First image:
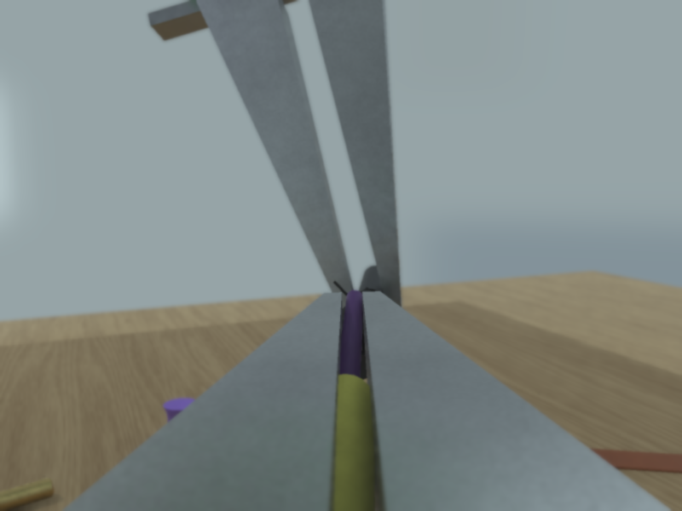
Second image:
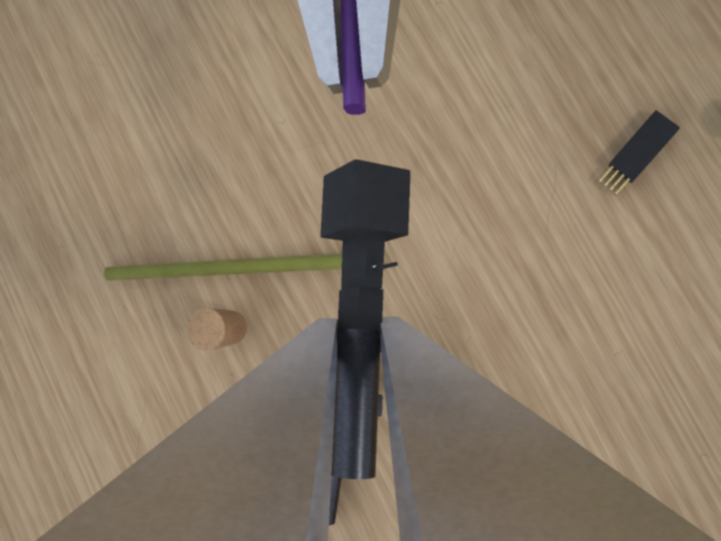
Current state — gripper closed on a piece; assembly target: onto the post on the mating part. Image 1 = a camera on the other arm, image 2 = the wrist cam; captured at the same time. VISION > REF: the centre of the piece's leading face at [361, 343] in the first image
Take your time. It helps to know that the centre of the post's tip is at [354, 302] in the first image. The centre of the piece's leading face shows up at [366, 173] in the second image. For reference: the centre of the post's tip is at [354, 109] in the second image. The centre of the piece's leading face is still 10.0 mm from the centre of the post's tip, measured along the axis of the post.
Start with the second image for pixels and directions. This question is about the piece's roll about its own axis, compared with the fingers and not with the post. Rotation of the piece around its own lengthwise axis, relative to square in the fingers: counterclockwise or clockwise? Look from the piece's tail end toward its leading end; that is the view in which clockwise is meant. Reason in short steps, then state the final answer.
Across its leading end, its midline runs from [337, 167] to [393, 178]
Square in the fingers, that would run from [334, 171] to [397, 174]
So it's rolled about 28° clockwise
=> clockwise
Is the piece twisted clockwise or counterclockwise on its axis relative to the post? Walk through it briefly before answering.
Across its leading end, its midline runs from [337, 167] to [393, 178]
Matched to the post, that would run from [335, 173] to [397, 172]
So it's rolled about 42° clockwise
=> clockwise
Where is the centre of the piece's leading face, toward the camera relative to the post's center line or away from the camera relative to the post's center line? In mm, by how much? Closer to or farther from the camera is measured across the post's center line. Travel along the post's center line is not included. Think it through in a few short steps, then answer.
The second image: leading end at [366, 173], post at [354, 109]
The first image: leading end at [361, 343], post at [354, 302]
Let g be the gap along the axis, d the offset away from the second image's camera, and s the offset to the right in the second image
s ≈ 2.3 mm
In the second image it looks 14.8 mm out along the axis: 0.93 g + 0.36 d = 14.8
In the first image it looks -11.7 mm out along the axis: 0.29 g - 0.9 d - 0.31 s = -11.7
Solving: g = 9.9 mm, d = 15.4 mm
=> away, 15.4 mm
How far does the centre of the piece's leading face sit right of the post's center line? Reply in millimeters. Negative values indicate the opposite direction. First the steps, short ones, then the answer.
Leading end at [366, 173], post at [354, 109]
Gap along the axis ≈ 10.0 mm
Pushed straight on, it lands at [365, 132]
Its miss has a component of 9.8 px right
Scale that way ≈ 4.34 px/mm
Offset = 9.8 / 4.34 = 2.3 mm
=> 2.3
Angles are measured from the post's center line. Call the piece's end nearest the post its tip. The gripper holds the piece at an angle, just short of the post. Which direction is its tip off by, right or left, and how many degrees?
Right, 4 degrees
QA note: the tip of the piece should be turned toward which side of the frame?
Left
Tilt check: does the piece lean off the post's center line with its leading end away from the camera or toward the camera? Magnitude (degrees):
0°
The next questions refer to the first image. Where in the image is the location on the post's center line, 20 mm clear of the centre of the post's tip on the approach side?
[356, 282]
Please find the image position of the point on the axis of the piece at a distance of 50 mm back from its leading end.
[373, 293]
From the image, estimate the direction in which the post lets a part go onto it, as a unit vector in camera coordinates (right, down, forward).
[-0.04, 0.22, -0.97]
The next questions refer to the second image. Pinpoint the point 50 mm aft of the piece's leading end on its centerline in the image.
[356, 384]
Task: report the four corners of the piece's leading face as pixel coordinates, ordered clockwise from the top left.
[321, 175], [354, 158], [412, 170], [376, 185]
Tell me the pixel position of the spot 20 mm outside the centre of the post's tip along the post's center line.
[356, 198]
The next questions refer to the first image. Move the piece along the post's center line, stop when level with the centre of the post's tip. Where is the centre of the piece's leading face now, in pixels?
[361, 356]
